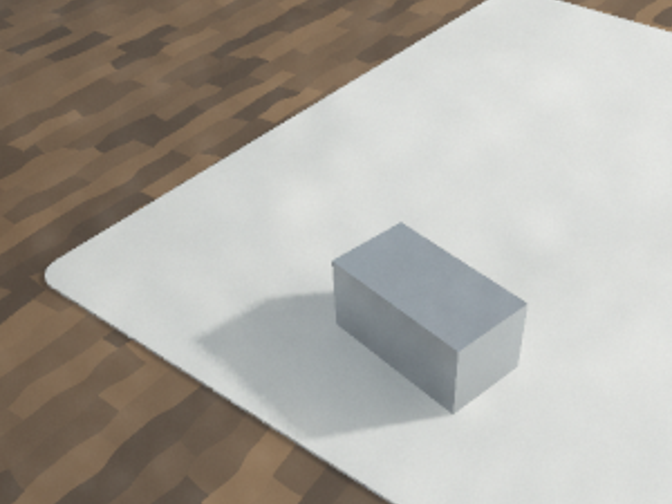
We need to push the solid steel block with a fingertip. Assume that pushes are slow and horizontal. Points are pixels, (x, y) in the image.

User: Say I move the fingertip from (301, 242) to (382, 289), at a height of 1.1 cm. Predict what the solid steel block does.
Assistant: It slides along with almost no turn.
